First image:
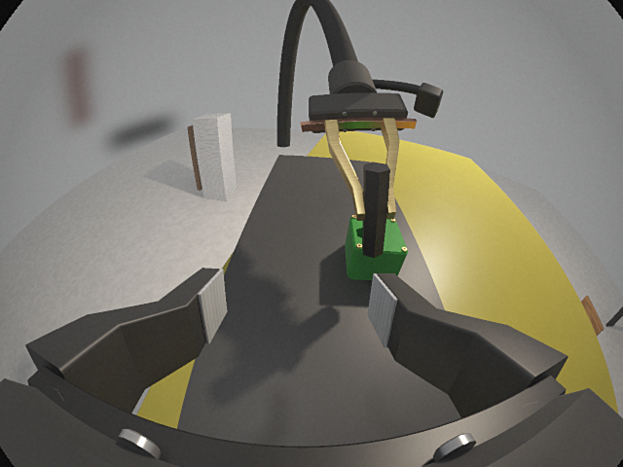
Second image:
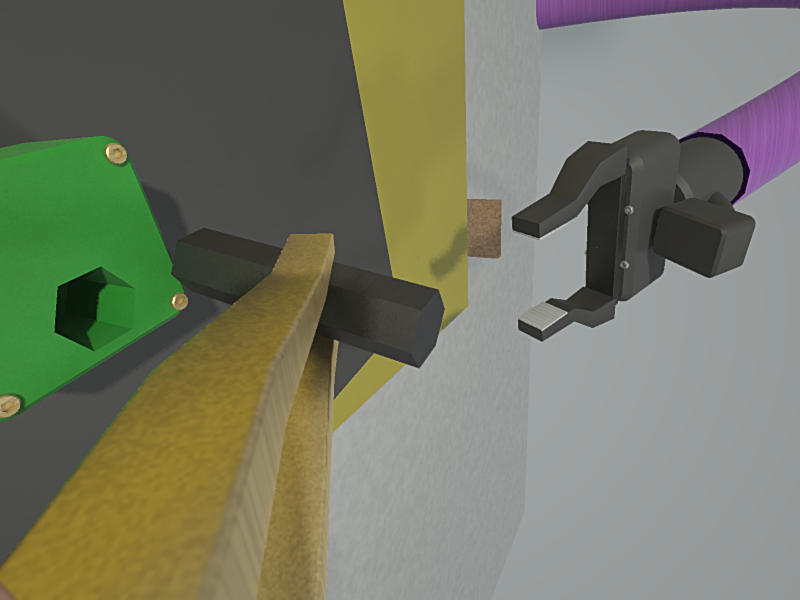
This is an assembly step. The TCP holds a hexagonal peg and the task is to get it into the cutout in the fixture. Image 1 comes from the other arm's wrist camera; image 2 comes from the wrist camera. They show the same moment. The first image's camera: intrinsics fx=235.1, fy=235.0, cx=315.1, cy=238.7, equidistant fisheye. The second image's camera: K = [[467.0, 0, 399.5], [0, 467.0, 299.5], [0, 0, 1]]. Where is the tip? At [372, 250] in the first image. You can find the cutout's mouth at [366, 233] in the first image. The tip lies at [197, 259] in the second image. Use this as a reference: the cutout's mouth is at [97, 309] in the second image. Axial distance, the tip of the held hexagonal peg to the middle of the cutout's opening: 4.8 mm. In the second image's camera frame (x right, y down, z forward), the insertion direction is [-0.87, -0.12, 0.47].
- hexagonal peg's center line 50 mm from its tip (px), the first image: [375, 207]
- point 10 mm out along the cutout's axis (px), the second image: [117, 313]
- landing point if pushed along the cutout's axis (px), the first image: [371, 254]

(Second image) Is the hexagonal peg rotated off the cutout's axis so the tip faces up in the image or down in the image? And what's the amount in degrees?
up, 7.3 degrees

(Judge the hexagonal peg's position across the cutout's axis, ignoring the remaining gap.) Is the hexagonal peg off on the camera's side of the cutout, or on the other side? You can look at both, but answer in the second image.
the other side

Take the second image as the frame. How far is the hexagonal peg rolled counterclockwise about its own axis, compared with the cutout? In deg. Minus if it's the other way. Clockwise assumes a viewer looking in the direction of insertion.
0.0
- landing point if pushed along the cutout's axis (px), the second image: [188, 258]
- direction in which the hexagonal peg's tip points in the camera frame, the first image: [0.10, 0.77, 0.63]
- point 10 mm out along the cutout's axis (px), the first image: [368, 226]
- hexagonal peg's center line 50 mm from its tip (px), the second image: [317, 295]

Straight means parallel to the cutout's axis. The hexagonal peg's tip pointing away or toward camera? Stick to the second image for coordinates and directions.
toward

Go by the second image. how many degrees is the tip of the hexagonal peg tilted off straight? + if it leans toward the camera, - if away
+5.9°
